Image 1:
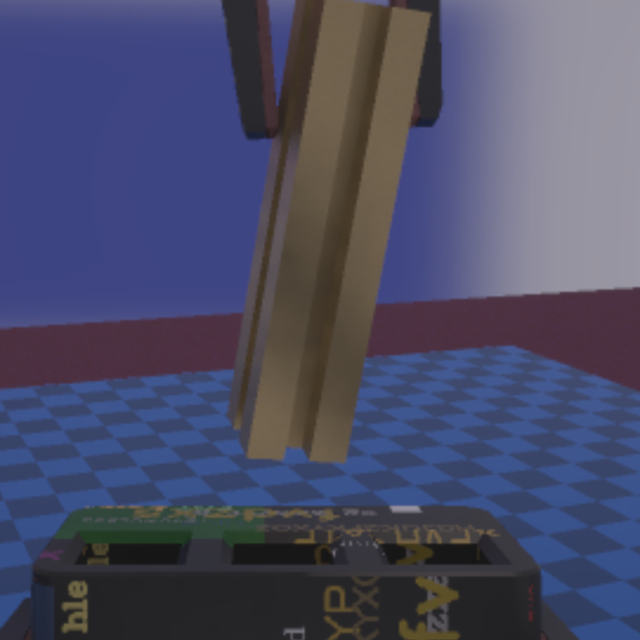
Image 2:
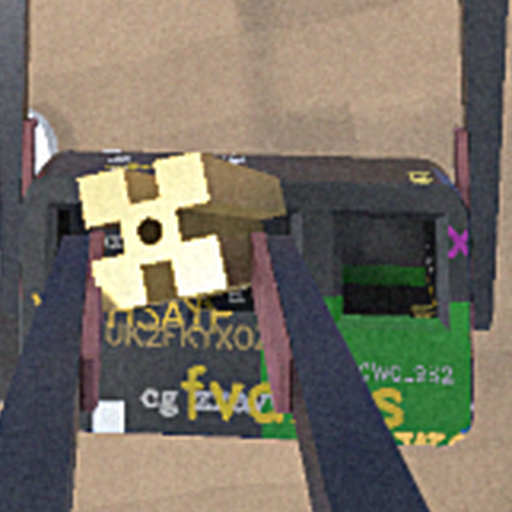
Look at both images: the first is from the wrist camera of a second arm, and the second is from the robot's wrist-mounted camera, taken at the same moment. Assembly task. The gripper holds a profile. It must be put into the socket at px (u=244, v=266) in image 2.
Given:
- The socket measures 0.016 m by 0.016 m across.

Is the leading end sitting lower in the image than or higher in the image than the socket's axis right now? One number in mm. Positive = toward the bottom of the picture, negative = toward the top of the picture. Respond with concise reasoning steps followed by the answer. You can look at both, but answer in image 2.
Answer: Leading end at (243, 236), socket at (244, 266)
Gap along the axis ≈ 18.8 mm
Pushed straight in, it lands at (243, 207)
Its miss has a component of 58.6 px toward the top of the picture
Scale that way ≈ 6.04 px/mm
Offset = 58.6 / 6.04 = 9.7 mm
So: -9.7
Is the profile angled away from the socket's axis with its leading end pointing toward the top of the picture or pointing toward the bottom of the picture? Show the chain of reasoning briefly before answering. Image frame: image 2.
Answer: Leading end at (243, 236)
50 mm back along its center line: (178, 233)
If it were straight, that would be at (242, 343)
The difference has a component of 103.7 px toward the top of the picture
At about 8.29 px/mm, that's 103.7 / 8.29 = 12.5 mm
Its back end leans asin(12.5 / 50) = 14° that way, so its leading end points toward the bottom of the picture
So: down
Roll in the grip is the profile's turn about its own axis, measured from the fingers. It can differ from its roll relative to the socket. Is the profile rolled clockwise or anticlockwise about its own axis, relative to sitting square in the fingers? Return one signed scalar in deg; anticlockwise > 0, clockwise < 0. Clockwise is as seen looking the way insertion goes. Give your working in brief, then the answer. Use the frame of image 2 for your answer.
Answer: Across its leading end, its midline runs from (233, 187) to (253, 286)
Square in the fingers, that would run from (242, 186) to (244, 287)
So it's rolled about 11° anticlockwise
So: +11
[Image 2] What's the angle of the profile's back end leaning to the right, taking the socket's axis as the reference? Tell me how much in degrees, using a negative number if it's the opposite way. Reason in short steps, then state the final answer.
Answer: Leading end at (243, 236)
50 mm back along its center line: (178, 233)
If it were straight, that would be at (242, 343)
The difference has a component of 63.1 px to the left
At about 8.0 px/mm, that's 63.1 / 8.0 = 7.9 mm
Its back end leans asin(7.9 / 50) = 9° that way, so its leading end points to the right
So: -9
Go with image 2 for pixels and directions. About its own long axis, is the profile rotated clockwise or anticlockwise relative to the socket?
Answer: anticlockwise
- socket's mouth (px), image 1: (282, 546)
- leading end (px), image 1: (284, 437)
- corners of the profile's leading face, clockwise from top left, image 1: (226, 414), (317, 419), (345, 463), (246, 458)
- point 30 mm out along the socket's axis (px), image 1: (282, 357)
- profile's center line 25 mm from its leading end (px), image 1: (311, 281)
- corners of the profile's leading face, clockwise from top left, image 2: (188, 197), (278, 177), (300, 277), (207, 296)
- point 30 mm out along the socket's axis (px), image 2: (243, 323)
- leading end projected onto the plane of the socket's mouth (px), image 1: (284, 564)
